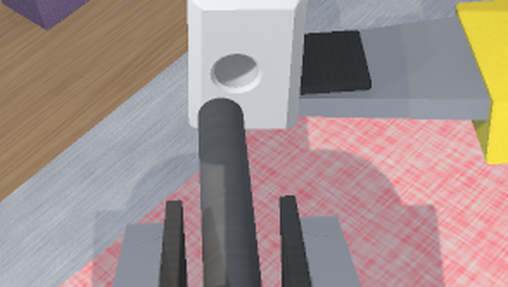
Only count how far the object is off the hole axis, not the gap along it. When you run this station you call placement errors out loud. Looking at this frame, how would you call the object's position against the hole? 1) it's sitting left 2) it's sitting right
1

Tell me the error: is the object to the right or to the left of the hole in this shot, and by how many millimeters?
To the left, 3.0 millimeters

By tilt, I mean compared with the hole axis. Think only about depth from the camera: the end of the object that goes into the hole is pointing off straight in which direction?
Away from the camera

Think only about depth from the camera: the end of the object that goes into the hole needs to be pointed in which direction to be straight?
Toward the camera

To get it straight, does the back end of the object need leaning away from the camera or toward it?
Away from the camera

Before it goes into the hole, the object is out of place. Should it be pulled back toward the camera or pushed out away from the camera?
Pushed out
